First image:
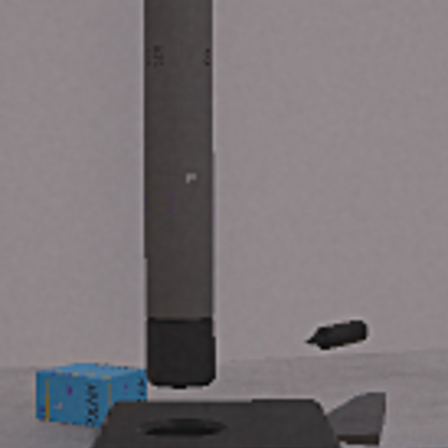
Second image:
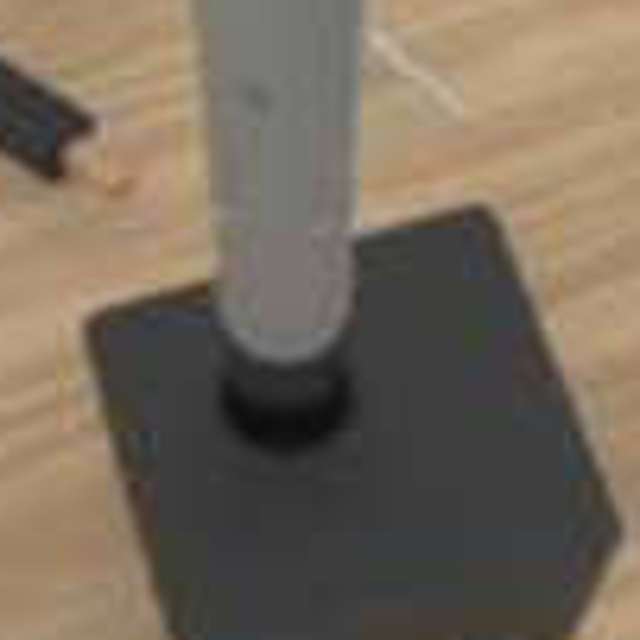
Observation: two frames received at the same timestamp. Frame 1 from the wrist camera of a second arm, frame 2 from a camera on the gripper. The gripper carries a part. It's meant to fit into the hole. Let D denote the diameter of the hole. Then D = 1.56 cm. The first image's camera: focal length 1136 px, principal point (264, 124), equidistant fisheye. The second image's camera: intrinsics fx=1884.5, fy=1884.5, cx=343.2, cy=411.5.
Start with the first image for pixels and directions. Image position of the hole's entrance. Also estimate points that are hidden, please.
(181, 427)
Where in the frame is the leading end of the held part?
(180, 383)
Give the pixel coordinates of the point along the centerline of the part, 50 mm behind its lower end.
(178, 130)
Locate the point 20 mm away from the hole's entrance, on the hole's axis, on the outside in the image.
(180, 328)
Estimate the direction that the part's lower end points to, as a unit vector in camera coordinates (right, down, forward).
[0.01, 1.00, -0.06]
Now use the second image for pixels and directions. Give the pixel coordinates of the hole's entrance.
(286, 385)
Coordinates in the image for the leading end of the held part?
(285, 354)
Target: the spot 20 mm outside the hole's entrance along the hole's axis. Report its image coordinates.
(284, 312)
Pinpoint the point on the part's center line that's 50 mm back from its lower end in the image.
(280, 120)
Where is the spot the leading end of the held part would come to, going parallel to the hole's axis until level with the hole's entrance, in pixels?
(286, 385)
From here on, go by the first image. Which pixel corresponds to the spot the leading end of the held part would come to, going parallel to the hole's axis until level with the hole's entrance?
(181, 427)
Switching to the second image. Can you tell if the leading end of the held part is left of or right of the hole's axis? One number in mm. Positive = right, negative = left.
0.0
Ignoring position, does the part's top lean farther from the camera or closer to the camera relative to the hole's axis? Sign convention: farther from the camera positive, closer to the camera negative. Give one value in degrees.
0
